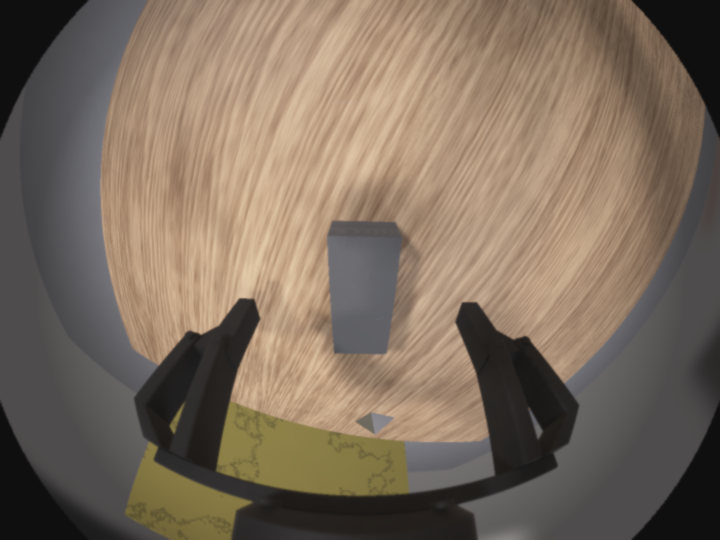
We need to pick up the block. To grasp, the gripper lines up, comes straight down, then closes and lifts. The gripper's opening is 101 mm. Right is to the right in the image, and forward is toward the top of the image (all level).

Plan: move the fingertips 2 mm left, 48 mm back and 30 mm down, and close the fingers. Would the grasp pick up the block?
Yes

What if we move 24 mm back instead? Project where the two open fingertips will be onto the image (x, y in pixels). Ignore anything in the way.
[268, 341] and [447, 344]

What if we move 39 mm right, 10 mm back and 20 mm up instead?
[332, 357] and [527, 346]

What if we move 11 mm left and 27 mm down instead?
[256, 280] and [426, 283]
